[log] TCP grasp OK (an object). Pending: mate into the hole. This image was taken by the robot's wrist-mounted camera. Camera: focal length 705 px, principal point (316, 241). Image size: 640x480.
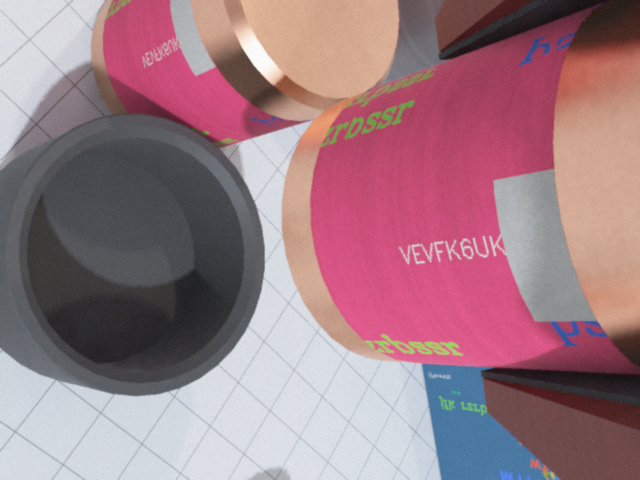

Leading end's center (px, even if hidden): (379, 228)
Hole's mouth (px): (151, 253)
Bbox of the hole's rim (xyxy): [31, 136, 249, 372]
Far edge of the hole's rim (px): (248, 242)
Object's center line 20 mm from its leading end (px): (474, 213)
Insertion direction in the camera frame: [-0.64, 0.06, 0.76]
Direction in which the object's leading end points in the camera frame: [-0.63, 0.09, 0.77]
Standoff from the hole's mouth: 45.0 mm
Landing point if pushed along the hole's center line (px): (233, 243)
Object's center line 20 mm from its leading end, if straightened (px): (475, 217)
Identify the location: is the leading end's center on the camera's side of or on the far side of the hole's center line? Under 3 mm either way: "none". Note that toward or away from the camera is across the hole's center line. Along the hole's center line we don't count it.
Far side
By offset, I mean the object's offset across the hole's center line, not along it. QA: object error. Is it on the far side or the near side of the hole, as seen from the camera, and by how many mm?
Far side, 19.5 mm
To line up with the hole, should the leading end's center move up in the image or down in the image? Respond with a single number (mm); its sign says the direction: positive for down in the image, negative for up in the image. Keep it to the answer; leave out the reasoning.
0.1
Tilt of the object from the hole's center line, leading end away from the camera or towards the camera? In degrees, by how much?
0 deg
